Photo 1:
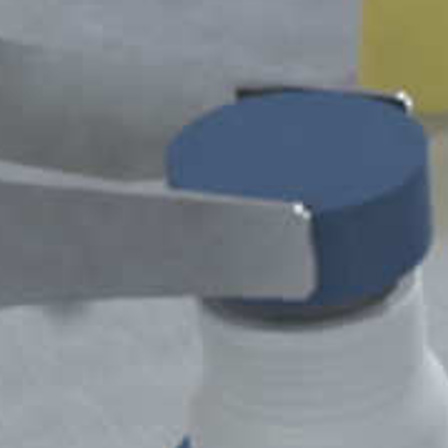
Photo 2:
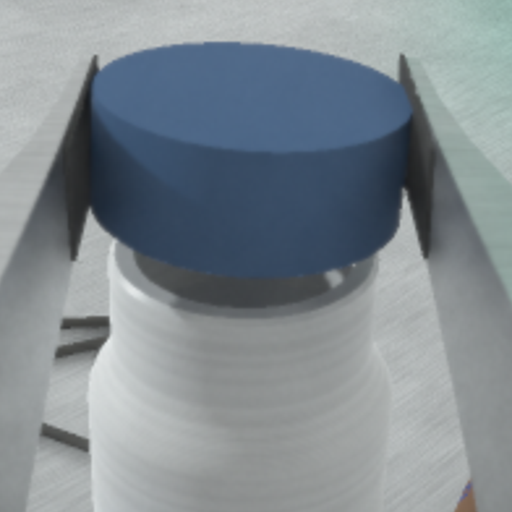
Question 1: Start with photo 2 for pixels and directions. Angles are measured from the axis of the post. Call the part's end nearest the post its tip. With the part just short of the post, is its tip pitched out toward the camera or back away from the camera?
Out toward the camera
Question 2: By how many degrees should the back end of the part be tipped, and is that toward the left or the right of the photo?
3°, toward the left.
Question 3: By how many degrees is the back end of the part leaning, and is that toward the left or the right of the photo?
3°, toward the right.
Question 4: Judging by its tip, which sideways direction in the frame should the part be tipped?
Right
